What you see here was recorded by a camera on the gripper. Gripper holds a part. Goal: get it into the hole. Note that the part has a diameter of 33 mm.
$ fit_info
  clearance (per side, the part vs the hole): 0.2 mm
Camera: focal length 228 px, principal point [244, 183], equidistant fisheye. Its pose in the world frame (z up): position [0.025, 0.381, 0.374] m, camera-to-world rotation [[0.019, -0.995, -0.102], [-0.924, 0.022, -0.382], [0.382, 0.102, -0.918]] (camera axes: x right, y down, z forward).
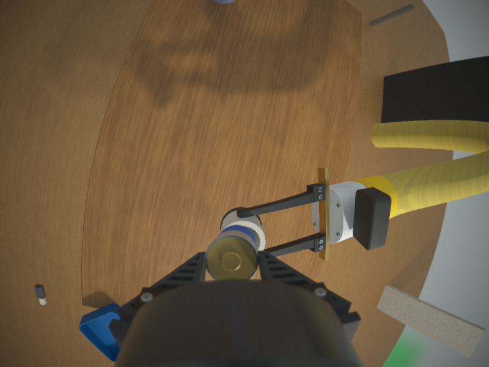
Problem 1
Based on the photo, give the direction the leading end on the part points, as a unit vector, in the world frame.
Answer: [-0.18, -0.40, -0.90]
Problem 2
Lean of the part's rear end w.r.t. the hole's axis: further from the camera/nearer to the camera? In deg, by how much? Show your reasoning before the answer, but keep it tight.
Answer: If it were straight, the part would be seen about 24° from end-on
It's seen about 11° from end-on
Its rear end leans 24 - 11 = 13° nearer to the camera, so its leading end points further from the camera
Answer: 13° nearer
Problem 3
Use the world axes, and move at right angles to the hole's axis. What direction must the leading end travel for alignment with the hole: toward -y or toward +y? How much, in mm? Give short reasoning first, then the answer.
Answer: Move to the right ≈ 5.3 mm, along [0.06, -0.94, 0.34]
Move further from the camera ≈ 5.8 mm, along [-1.00, -0.08, -0.02]
y: 5.3 × -0.94 + 5.8 × -0.08 = -5.4 mm
Answer: 5.4 mm -y
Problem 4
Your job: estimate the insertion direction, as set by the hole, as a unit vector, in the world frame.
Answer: [0.05, -0.34, -0.94]
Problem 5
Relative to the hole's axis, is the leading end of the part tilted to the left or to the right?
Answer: Right
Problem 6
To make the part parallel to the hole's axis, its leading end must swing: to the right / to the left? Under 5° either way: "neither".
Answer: neither
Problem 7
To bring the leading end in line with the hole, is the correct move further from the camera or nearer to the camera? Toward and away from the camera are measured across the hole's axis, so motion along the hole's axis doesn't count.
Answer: Further
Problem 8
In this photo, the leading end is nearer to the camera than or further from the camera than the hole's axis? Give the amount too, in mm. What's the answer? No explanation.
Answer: 5.8 mm nearer
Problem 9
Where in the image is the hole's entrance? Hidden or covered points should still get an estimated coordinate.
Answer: [242, 242]
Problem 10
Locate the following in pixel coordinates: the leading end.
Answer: [236, 243]
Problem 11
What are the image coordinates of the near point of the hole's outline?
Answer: [241, 226]
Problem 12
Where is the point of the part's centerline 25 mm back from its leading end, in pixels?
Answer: [234, 249]
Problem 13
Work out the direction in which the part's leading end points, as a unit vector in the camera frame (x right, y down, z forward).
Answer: [0.02, 0.08, 1.00]
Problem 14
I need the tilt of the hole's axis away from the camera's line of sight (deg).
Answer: 24
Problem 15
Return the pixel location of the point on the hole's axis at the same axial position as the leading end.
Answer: [243, 249]
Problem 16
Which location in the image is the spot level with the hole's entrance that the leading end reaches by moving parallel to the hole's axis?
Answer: [236, 237]
